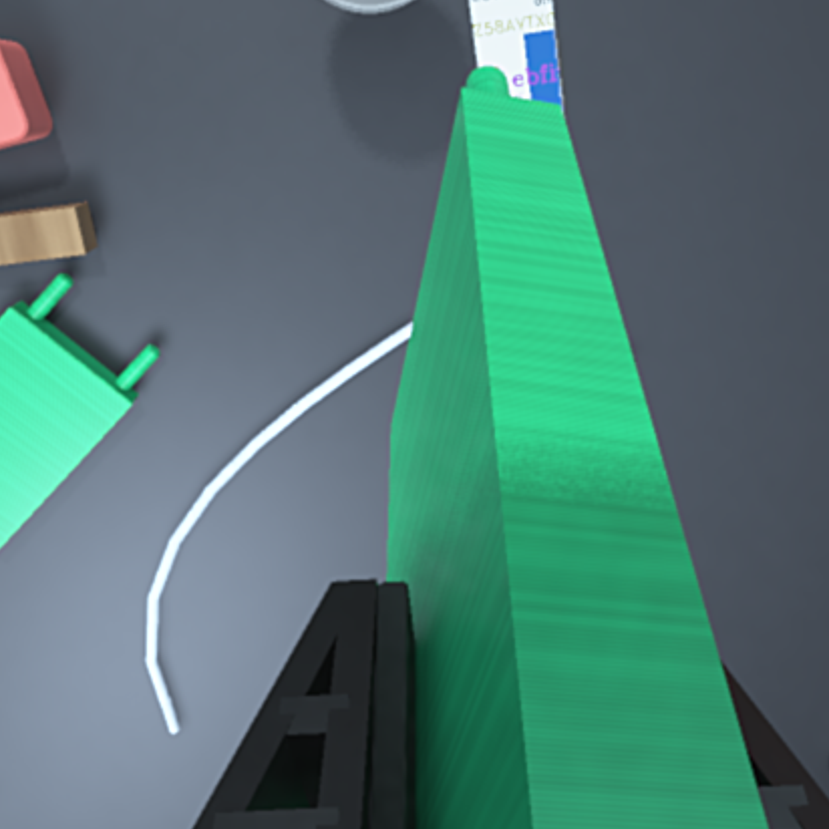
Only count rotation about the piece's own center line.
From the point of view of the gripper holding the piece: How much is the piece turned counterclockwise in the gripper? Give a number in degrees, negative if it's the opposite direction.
-13

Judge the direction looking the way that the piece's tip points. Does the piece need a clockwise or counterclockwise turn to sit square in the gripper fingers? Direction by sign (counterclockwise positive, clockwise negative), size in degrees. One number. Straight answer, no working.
13

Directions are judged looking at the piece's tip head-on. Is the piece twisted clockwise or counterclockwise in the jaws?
counterclockwise

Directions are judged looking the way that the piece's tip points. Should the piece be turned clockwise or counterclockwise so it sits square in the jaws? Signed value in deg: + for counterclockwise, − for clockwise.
13
